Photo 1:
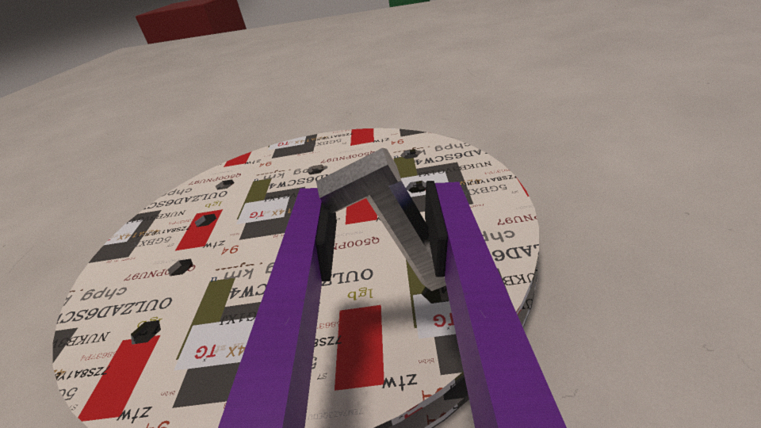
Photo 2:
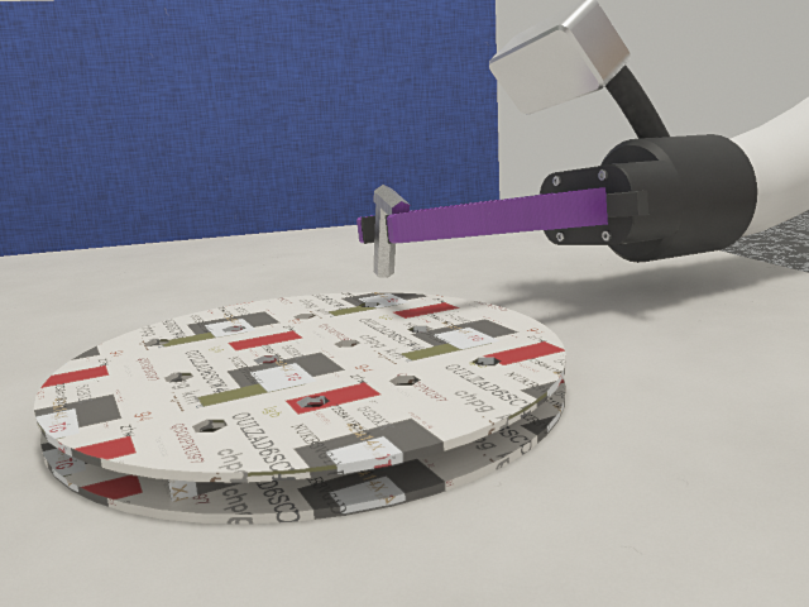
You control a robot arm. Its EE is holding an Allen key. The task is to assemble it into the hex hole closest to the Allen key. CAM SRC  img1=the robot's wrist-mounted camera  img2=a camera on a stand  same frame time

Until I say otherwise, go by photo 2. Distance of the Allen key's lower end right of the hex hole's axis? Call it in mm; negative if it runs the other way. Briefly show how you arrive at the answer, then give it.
Lower end at (383, 273), hex hole at (369, 304)
Gap along the axis ≈ 13.1 mm
Pushed straight in, it lands at (385, 301)
Its miss has a component of 15.8 px right
Scale that way ≈ 2.22 px/mm
Offset = 15.8 / 2.22 = 7.1 mm
Final answer: 7.1

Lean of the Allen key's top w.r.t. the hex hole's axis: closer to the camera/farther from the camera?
Closer

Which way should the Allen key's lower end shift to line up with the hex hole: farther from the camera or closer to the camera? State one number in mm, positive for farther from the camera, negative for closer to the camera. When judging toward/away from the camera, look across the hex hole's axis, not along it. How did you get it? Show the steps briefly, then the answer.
Photo 2: lower end at (383, 273), hex hole at (369, 304)
Photo 1: lower end at (438, 278), hex hole at (437, 291)
Let g be the gap along the axis, d the offset away from photo 2's camera, and s the offset to the right in photo 2
s ≈ 7.1 mm
In photo 2 it looks 13.5 mm out along the axis: 0.97 g + 0.25 d = 13.5
In photo 1 it looks 0.6 mm across the axis (right is positive): 0.93 d - 0.36 s = 0.6
Solving: g = 13.0 mm, d = 3.4 mm
Final answer: -3.4

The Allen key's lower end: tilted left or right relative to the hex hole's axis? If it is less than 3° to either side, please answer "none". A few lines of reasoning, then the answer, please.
Lower end at (383, 273)
30 mm back along its center line: (386, 212)
If it were straight, that would be at (379, 206)
The difference has a component of 6.4 px right
At about 2.31 px/mm, that's 6.4 / 2.31 = 2.8 mm
Its top leans asin(2.8 / 30) = 5° that way, so its lower end points left
Final answer: Left
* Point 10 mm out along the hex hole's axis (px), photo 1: (434, 267)
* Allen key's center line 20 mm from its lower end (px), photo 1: (405, 225)
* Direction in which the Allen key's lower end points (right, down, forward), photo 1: [0.48, 0.74, 0.48]
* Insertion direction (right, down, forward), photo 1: [0.17, 0.80, 0.57]
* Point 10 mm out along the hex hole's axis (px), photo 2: (368, 283)
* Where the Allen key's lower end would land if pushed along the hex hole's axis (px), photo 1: (442, 311)

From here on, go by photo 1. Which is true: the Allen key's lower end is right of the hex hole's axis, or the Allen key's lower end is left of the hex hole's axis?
Right

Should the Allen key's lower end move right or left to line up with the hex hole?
Left

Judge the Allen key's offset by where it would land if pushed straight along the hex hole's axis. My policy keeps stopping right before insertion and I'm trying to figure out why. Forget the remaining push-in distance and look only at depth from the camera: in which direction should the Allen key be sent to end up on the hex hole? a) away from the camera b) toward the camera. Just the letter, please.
a

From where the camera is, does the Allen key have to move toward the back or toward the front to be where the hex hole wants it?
back
